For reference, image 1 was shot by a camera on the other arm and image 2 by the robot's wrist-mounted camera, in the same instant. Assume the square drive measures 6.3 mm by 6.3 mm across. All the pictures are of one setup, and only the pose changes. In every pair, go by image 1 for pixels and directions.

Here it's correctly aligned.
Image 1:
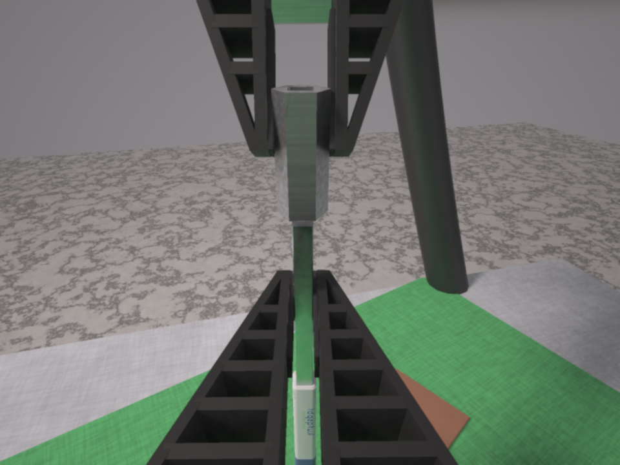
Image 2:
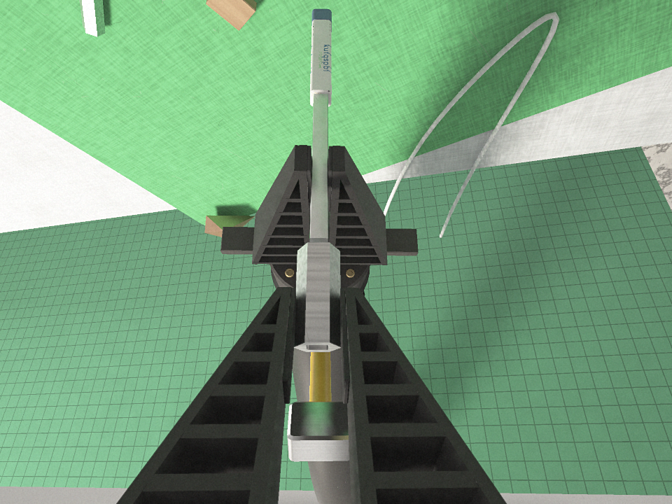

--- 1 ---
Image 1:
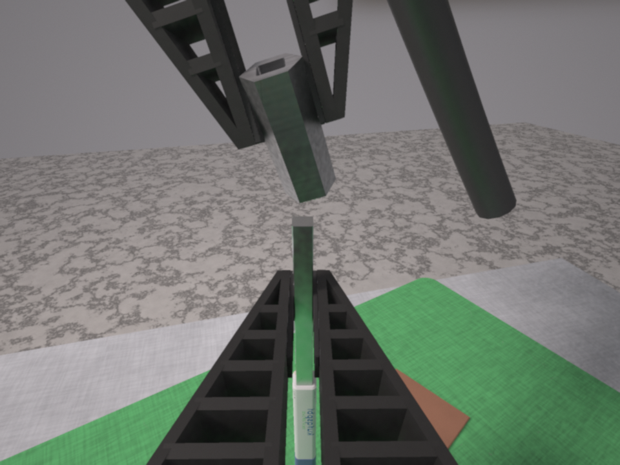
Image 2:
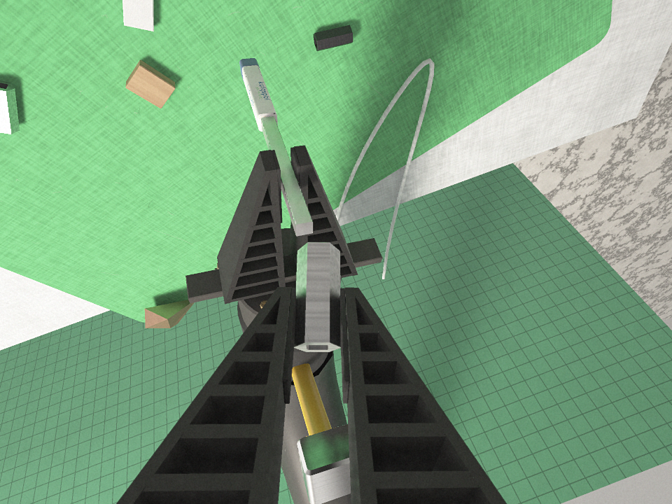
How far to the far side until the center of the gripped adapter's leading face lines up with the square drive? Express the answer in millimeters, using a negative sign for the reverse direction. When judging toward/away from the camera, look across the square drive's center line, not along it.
0.1
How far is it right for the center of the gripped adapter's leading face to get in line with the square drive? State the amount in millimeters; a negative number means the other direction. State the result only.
-2.4
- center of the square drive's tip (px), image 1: [302, 221]
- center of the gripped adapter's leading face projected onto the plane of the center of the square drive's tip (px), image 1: [310, 221]

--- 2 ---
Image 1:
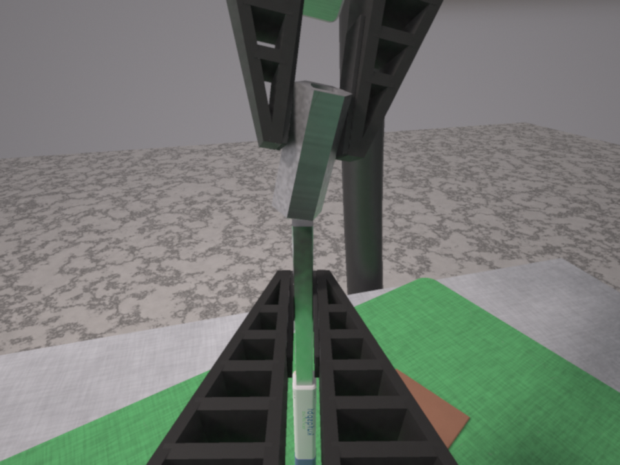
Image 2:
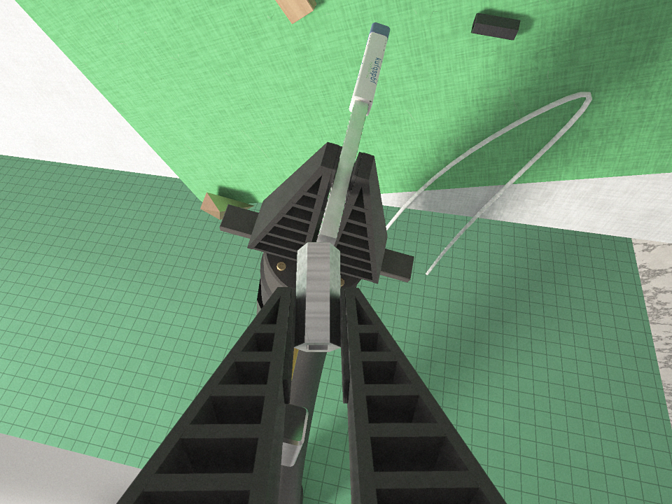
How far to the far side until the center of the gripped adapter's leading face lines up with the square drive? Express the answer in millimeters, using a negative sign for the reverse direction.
0.6
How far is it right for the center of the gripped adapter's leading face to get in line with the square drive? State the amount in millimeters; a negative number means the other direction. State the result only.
1.7
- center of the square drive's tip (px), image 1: [302, 221]
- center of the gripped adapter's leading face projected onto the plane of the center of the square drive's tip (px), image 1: [297, 222]

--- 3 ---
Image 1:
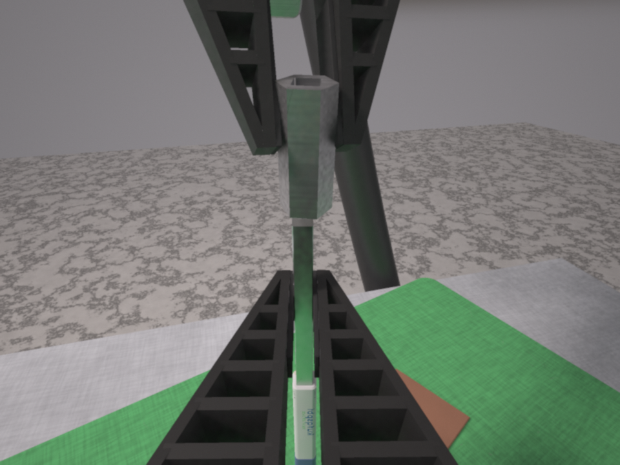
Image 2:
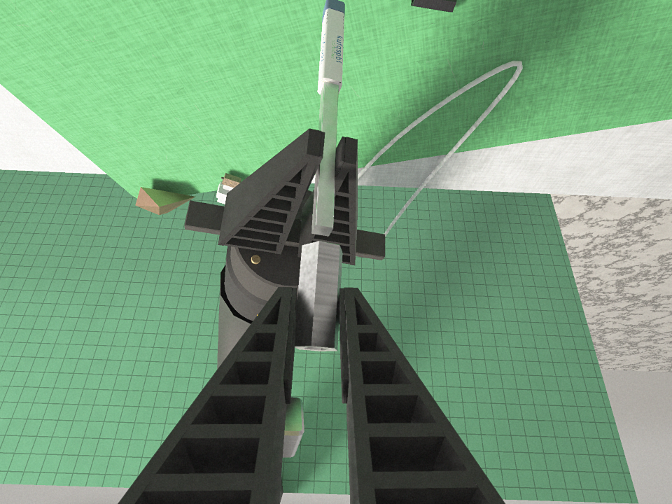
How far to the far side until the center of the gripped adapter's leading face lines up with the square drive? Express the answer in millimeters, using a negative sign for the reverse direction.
2.1
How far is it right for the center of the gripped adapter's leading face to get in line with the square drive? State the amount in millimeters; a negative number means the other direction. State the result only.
-1.0
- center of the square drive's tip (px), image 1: [302, 221]
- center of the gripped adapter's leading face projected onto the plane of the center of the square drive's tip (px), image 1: [306, 224]

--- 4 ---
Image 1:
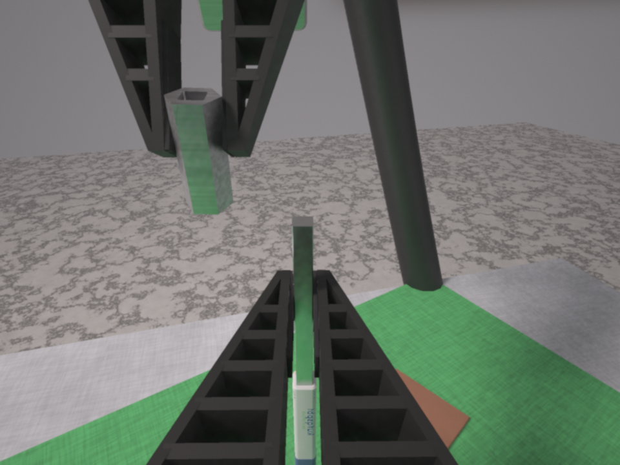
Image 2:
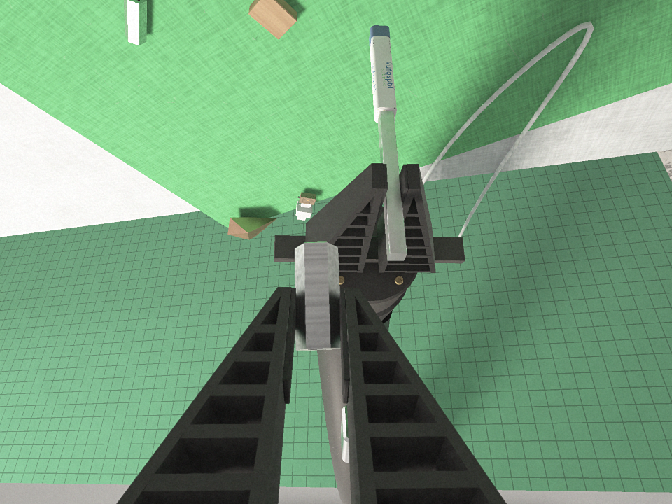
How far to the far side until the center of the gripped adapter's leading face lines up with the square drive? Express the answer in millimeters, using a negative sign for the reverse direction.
-14.8
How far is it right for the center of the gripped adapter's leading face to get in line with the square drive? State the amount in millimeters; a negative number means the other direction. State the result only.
27.6
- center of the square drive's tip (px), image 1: [302, 221]
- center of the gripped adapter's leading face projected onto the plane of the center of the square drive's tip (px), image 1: [210, 206]

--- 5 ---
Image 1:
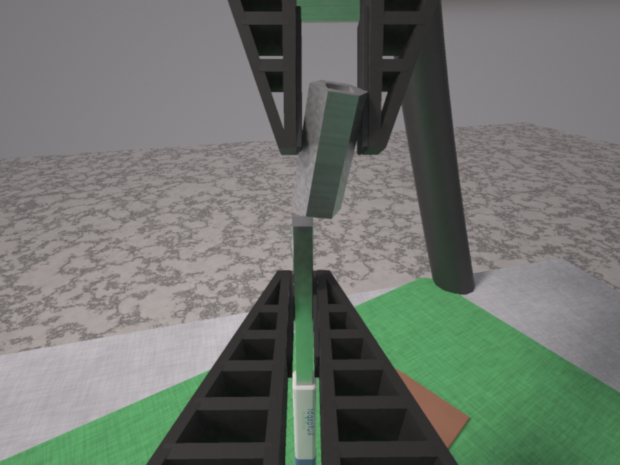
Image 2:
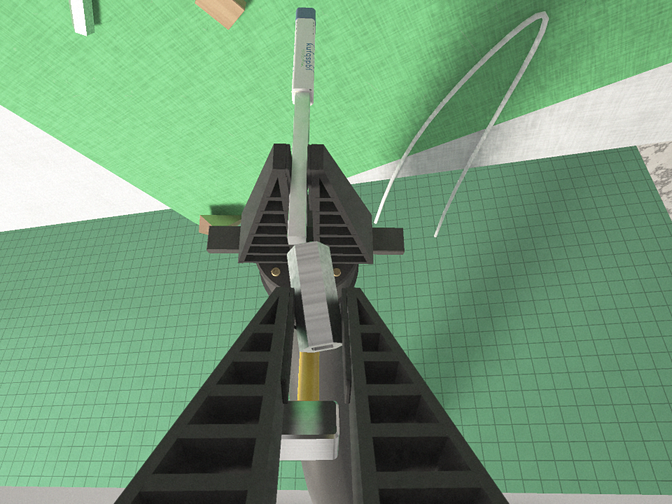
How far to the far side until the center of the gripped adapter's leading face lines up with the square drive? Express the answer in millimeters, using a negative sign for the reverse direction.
-1.1
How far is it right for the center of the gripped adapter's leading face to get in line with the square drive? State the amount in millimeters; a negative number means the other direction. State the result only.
-4.0
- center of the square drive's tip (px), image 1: [302, 221]
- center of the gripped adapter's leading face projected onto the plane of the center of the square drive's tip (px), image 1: [316, 219]
